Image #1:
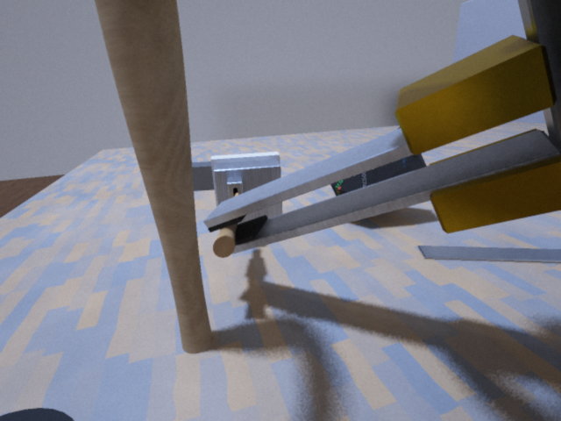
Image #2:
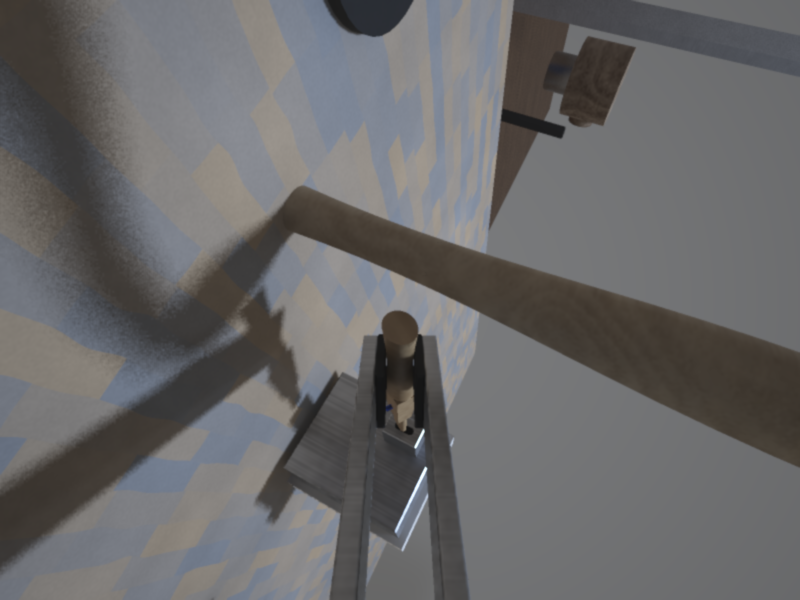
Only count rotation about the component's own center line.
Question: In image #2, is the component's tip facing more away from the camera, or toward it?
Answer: away

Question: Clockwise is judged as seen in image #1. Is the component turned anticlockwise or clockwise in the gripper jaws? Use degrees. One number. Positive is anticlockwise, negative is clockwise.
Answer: +29
